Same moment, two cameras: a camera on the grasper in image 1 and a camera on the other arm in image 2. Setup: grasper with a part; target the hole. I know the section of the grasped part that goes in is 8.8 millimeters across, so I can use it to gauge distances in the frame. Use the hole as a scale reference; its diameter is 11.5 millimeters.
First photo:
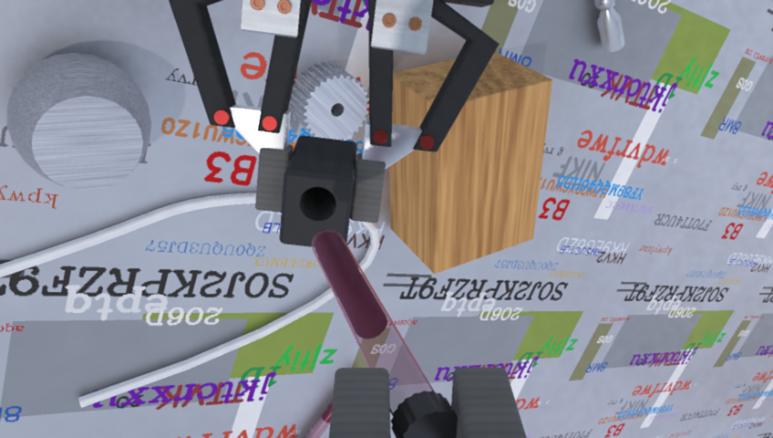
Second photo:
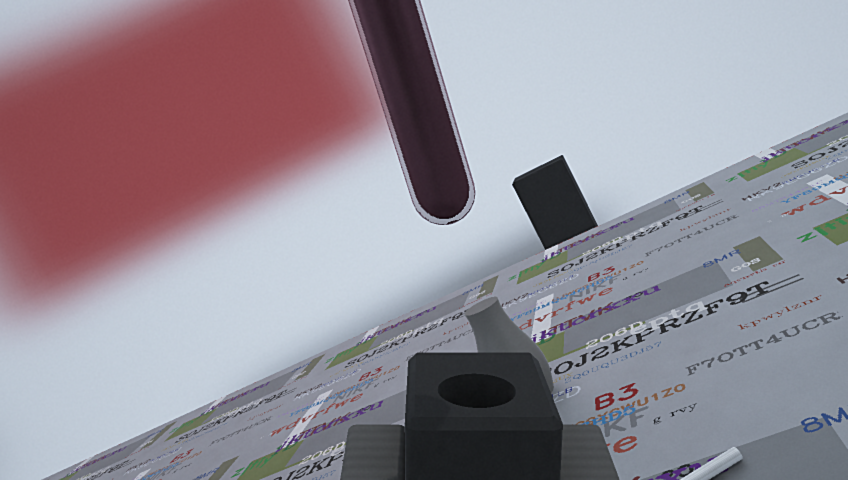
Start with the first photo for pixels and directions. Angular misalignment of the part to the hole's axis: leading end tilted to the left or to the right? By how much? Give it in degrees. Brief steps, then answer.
Leading end at [324, 238]
50 mm back along its center line: [378, 338]
If it were straight, that would be at [306, 340]
The difference has a component of 70.2 px to the right
At about 4.81 px/mm, that's 70.2 / 4.81 = 14.6 mm
Its rear end leans asin(14.6 / 50) = 17° that way, so its leading end points to the left
Answer: Left, 17 deg

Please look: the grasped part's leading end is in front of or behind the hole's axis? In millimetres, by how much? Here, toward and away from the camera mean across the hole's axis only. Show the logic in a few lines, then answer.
The first photo: leading end at [324, 238], hole at [317, 204]
The second photo: leading end at [452, 222], hole at [476, 389]
Let g be the gap along the axis, d the offset away from the first photo's camera, and s the offset to the right in the first photo
s ≈ 3.8 mm
In the first photo it looks 8.8 mm out along the axis: 0.38 g + 0.92 d - 0.02 s = 8.8
In the second photo it looks 22.5 mm out along the axis: 0.9 g + 0.43 d = 22.5
Solving: g = 25.4 mm, d = -0.8 mm
Answer: In front, 0.8 mm

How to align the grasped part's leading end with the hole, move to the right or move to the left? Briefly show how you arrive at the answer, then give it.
Leading end at [324, 238], hole at [317, 204]
Gap along the axis ≈ 25.2 mm
Pushed straight in, it lands at [330, 203]
Its miss has a component of 12.2 px to the right
Scale that way ≈ 3.23 px/mm
Offset = 12.2 / 3.23 = 3.8 mm
Answer: Left
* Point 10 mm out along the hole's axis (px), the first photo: [315, 216]
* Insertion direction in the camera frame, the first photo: [-0.01, -0.39, 0.92]
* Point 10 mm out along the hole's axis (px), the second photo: [477, 325]
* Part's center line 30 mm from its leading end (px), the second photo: [385, 3]
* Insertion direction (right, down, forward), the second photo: [0.00, 0.97, 0.23]
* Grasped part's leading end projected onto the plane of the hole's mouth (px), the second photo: [450, 391]
